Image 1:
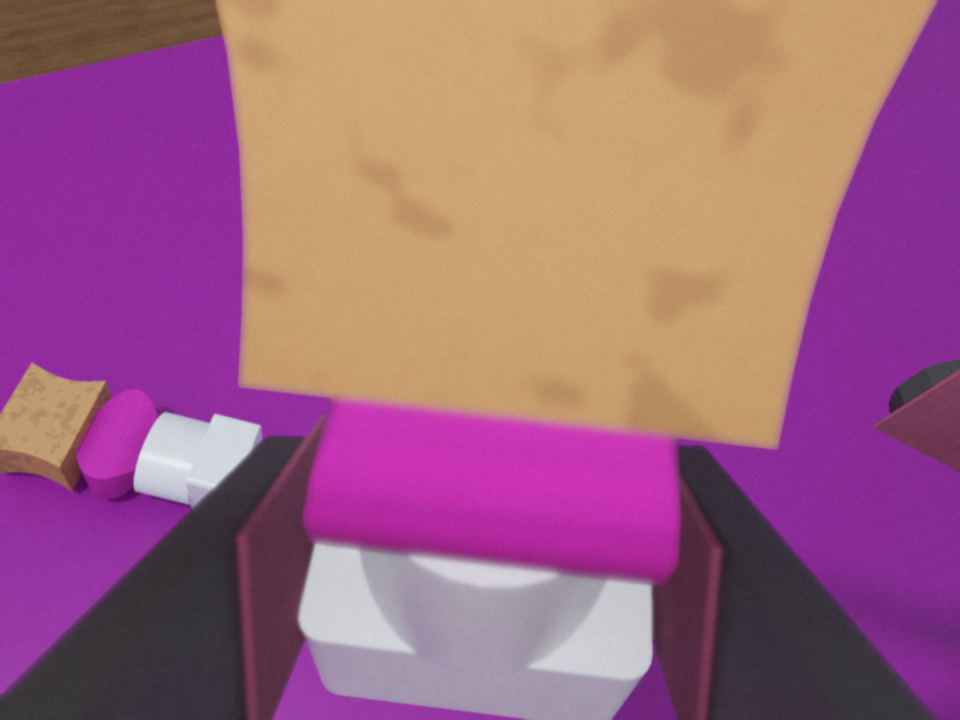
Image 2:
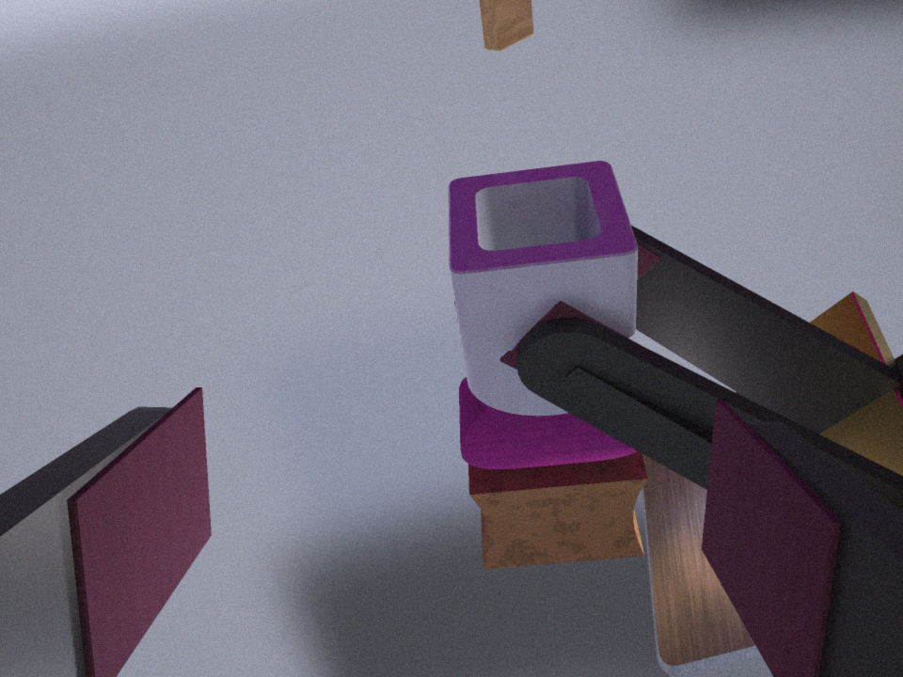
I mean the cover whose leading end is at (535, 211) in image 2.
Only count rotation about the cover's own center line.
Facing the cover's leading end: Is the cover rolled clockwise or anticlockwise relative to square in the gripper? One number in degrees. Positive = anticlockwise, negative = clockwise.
4
